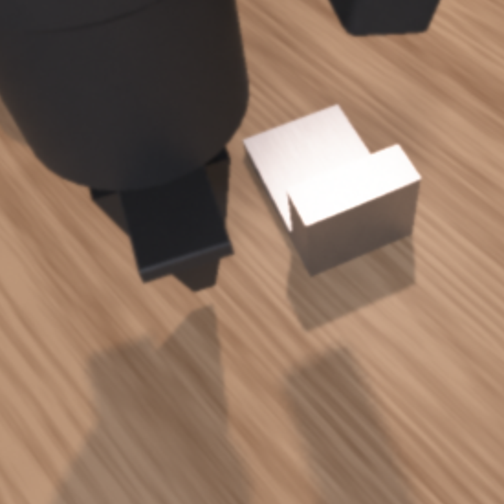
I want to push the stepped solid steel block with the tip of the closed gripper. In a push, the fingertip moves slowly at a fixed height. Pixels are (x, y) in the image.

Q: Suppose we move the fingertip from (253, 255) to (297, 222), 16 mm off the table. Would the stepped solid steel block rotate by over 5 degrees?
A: No
